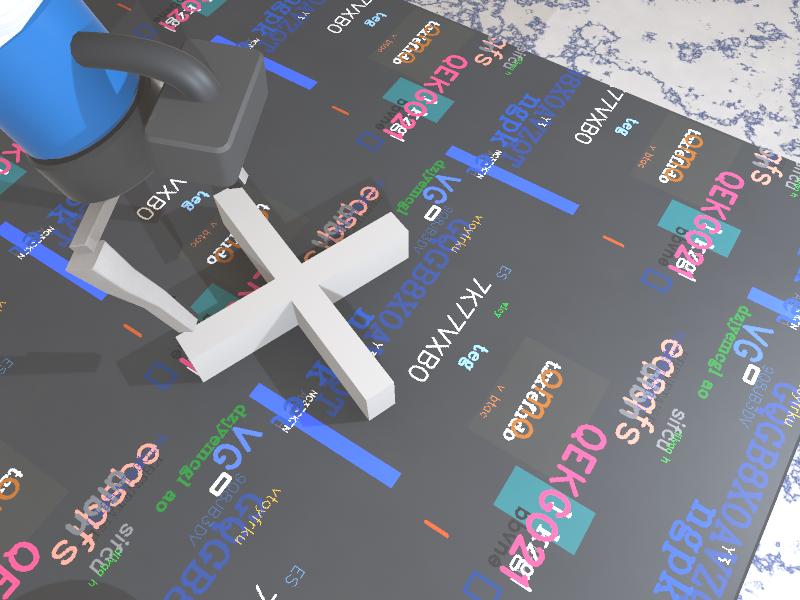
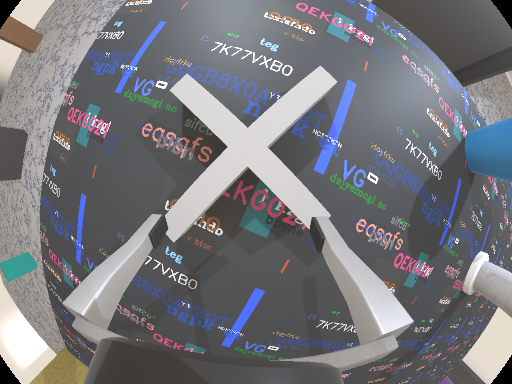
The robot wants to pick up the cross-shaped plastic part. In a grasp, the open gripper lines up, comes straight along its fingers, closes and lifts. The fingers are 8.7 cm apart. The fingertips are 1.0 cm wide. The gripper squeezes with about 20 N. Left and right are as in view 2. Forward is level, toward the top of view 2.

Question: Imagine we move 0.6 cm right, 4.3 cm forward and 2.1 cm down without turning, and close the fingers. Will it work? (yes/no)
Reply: yes

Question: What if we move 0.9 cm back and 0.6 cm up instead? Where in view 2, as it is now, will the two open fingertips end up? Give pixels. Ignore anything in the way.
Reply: (164, 238) and (311, 241)

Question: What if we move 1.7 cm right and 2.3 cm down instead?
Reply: (202, 214) and (322, 215)

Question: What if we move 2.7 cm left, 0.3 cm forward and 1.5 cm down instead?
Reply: (143, 211) and (263, 215)

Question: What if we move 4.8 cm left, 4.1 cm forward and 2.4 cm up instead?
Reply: (84, 158) and (219, 146)

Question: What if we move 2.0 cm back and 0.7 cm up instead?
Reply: (165, 256) and (311, 259)

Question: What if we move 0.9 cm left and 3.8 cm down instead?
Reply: (176, 210) and (284, 211)
